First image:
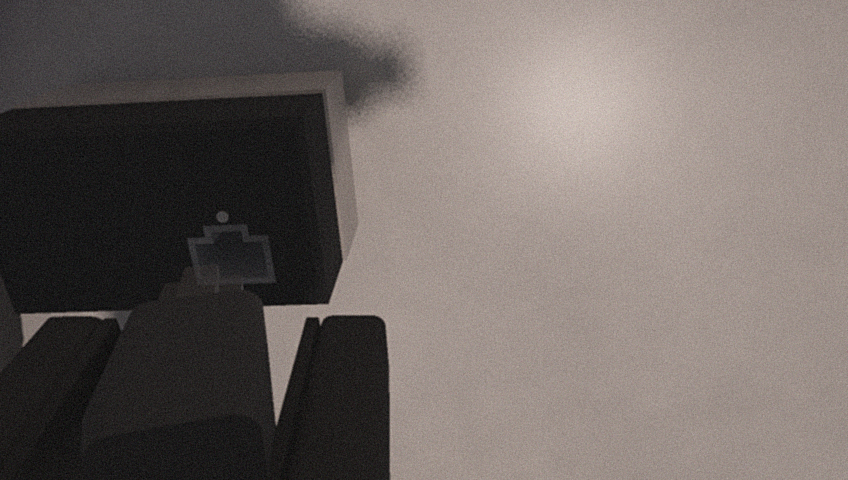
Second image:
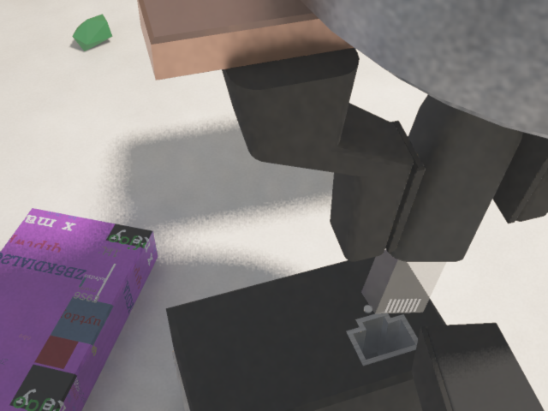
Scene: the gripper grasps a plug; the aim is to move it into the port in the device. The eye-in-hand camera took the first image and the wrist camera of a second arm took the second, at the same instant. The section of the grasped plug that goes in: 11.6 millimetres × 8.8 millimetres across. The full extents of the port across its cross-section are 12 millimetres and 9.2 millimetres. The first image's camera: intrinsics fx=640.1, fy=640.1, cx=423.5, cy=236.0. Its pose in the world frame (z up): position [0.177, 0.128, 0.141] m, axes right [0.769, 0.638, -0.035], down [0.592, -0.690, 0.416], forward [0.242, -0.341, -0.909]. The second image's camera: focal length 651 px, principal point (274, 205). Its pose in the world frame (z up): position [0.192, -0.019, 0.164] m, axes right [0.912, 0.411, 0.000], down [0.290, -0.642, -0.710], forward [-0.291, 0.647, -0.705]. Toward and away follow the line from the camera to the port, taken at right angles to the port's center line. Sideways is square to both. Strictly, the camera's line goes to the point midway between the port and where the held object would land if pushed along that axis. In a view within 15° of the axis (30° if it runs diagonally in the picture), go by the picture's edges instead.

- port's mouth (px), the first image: (232, 260)
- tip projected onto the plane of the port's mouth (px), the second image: (384, 339)
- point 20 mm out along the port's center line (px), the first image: (190, 321)
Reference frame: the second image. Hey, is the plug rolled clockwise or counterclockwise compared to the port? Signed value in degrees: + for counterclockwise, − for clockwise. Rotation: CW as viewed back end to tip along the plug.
-2
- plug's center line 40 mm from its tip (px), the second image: (466, 131)
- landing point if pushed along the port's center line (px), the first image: (232, 260)
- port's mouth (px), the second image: (384, 339)
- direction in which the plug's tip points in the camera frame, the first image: [-0.27, -0.24, 0.93]
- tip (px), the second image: (391, 303)
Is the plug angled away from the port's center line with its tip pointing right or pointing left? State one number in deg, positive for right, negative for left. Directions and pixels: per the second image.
-9
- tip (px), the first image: (206, 298)
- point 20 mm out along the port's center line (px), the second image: (395, 283)
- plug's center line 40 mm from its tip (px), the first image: (186, 431)
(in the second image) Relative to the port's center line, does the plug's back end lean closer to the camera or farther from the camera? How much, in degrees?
farther, 18 degrees
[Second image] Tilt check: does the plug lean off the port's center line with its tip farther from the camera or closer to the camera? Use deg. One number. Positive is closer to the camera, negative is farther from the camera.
18
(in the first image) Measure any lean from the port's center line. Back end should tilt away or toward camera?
away
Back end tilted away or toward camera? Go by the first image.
toward
